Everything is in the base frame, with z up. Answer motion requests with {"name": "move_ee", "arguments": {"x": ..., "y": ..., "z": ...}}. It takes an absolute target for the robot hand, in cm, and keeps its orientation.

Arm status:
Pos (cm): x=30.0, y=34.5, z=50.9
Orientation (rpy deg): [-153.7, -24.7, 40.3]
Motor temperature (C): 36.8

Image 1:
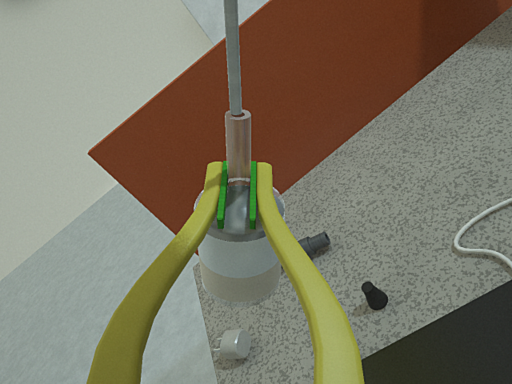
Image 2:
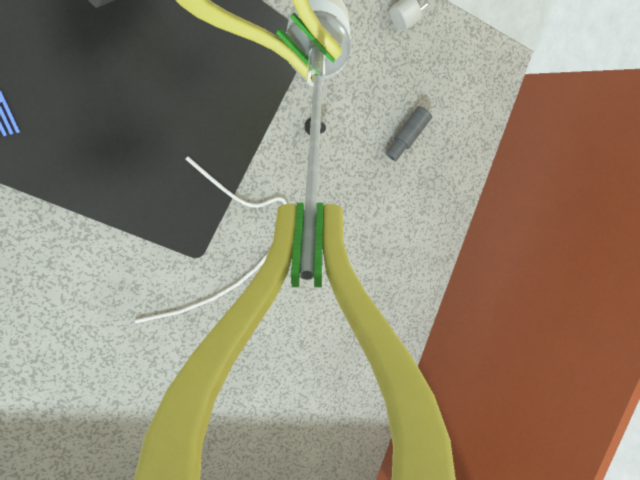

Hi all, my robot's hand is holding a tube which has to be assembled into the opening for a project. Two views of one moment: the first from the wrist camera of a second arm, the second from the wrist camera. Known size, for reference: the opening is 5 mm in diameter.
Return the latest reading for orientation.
[-153.7, -24.7, 40.3]
